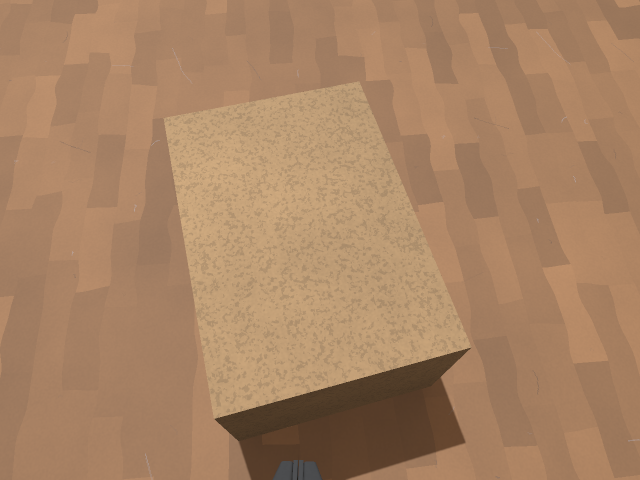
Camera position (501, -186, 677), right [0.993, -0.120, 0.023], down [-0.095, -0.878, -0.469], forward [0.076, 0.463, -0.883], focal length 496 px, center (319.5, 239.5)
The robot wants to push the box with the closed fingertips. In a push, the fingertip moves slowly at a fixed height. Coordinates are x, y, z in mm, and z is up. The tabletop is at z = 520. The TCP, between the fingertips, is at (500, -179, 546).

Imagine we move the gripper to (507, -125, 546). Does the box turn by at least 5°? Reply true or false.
false

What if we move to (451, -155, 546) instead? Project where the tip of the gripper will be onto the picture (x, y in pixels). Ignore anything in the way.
(97, 395)

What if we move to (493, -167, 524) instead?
(269, 436)

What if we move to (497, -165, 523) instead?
(283, 425)

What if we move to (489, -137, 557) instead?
(239, 298)

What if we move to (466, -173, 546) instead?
(155, 463)

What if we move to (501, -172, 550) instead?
(300, 438)

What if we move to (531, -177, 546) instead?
(421, 449)
